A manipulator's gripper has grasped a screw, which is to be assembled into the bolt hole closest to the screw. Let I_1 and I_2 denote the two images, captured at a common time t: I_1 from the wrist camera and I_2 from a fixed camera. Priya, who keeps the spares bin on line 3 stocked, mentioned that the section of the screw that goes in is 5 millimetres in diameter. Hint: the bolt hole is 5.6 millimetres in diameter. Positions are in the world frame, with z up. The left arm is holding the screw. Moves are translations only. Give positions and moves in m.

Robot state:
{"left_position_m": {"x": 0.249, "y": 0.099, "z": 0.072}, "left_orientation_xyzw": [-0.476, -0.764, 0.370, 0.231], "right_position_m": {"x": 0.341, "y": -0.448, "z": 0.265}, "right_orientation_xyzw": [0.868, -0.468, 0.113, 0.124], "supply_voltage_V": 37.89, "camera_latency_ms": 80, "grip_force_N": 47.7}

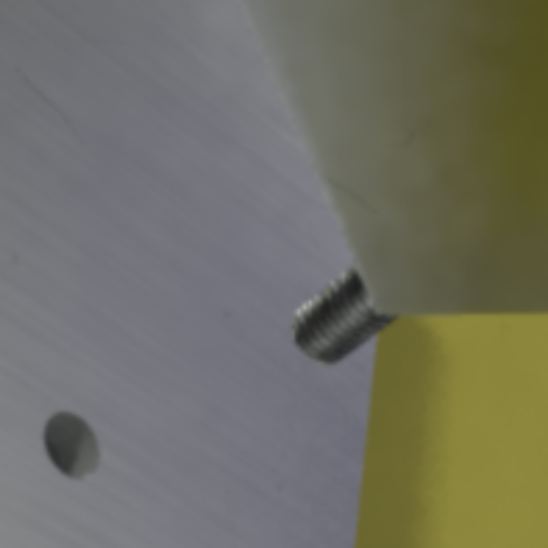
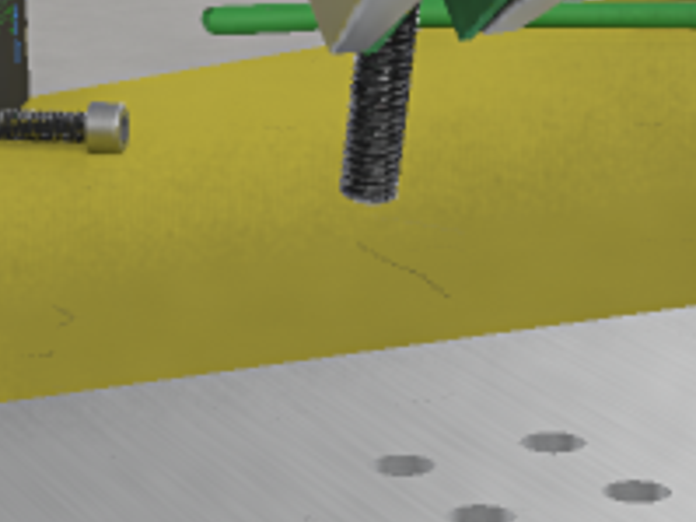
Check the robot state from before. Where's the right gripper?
{"x": 0.341, "y": -0.448, "z": 0.265}
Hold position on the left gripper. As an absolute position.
{"x": 0.249, "y": 0.099, "z": 0.072}
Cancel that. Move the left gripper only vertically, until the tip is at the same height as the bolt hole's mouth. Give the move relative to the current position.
{"x": 0.000, "y": 0.000, "z": -0.023}
